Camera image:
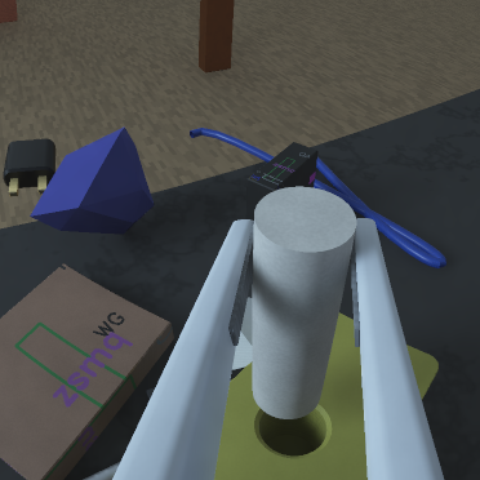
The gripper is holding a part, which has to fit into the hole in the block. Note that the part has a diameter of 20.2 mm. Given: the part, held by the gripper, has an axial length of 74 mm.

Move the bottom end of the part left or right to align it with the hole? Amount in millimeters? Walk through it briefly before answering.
Leading end at (286, 392), hole at (293, 425)
Gap along the axis ≈ 12.8 mm
Pushed straight in, it lands at (284, 409)
Its miss has a component of 10.3 px left
Scale that way ≈ 3.22 px/mm
Offset = 10.3 / 3.22 = 3.2 mm
So: 3.2 mm right
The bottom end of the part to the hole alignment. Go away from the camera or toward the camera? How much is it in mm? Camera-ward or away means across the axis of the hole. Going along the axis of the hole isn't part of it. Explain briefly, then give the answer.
Leading end at (286, 392), hole at (293, 425)
Gap along the axis ≈ 12.8 mm
Pushed straight in, it lands at (284, 409)
Its miss has a component of 15.2 px away from the camera
Scale that way ≈ 2.6 px/mm
Offset = 15.2 / 2.6 = 5.8 mm
So: 5.8 mm toward
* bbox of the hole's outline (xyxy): [258, 398, 327, 454]
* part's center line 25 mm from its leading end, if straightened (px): (291, 350)
